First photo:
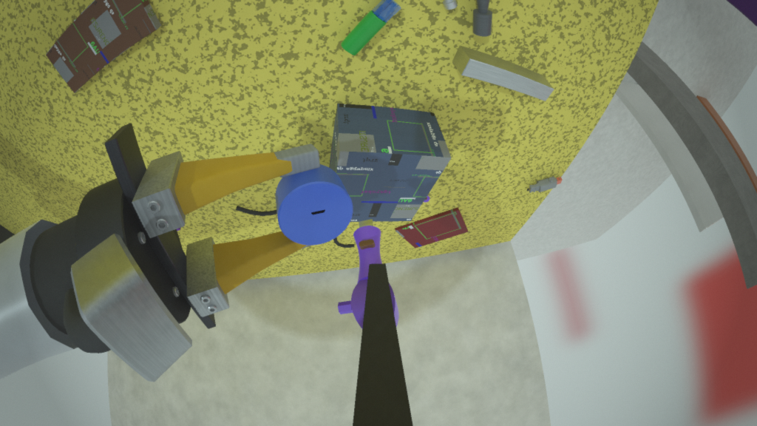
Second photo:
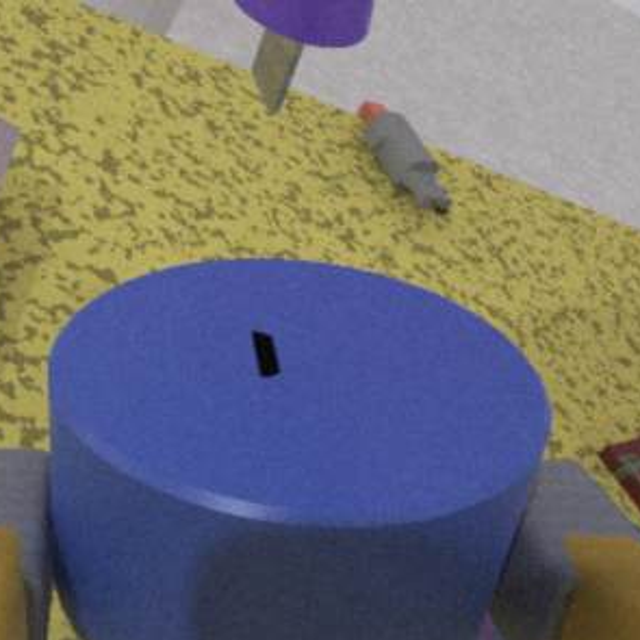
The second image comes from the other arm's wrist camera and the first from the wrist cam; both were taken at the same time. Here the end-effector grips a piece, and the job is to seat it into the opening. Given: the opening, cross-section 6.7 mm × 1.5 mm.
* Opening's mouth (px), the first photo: [318, 212]
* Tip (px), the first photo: [365, 220]
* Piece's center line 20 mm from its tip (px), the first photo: [370, 259]
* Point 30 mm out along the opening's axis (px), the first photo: [334, 257]
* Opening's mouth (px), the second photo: [266, 353]
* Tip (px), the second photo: [265, 94]
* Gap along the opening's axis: 12 mm
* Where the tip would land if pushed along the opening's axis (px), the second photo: [249, 245]
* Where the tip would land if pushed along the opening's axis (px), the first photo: [357, 205]
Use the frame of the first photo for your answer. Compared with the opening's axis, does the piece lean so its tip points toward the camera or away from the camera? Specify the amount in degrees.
Toward, 7.2 deg
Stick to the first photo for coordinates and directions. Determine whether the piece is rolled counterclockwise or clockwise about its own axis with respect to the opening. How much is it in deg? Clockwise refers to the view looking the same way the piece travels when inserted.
Counterclockwise, 13.0 deg
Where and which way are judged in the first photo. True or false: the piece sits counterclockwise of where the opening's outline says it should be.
True.
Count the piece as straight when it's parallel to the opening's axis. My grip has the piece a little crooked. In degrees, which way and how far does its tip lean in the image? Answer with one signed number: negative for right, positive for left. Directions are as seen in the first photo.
-16.5°
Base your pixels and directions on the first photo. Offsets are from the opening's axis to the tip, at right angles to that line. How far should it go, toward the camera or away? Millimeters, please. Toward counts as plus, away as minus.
+6 mm
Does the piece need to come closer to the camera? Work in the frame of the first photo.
Yes.
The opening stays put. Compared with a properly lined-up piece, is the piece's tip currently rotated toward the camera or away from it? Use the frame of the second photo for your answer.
The tip is rotated 12.3° away from the camera.
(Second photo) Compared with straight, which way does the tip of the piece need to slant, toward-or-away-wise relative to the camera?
Toward the camera
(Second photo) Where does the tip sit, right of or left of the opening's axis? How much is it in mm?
Left, 2 mm
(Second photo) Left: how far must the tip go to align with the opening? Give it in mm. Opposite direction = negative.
-2
